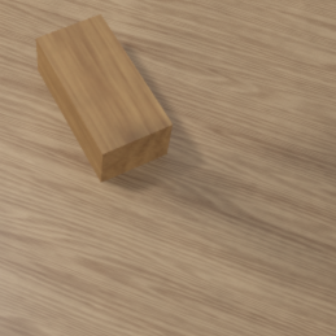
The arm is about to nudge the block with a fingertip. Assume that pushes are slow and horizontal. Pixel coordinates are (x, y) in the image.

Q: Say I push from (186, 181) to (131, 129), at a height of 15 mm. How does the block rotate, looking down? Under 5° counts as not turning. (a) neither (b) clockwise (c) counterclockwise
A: a
